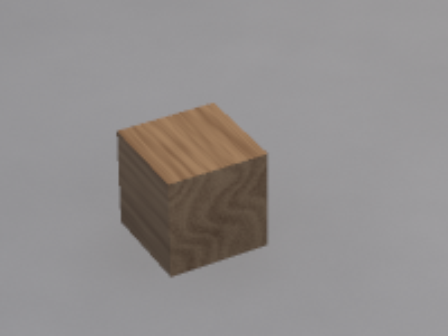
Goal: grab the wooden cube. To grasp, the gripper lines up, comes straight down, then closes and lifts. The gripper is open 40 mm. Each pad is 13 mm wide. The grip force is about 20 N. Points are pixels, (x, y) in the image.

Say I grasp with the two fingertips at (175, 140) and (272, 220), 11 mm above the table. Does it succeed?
Yes.
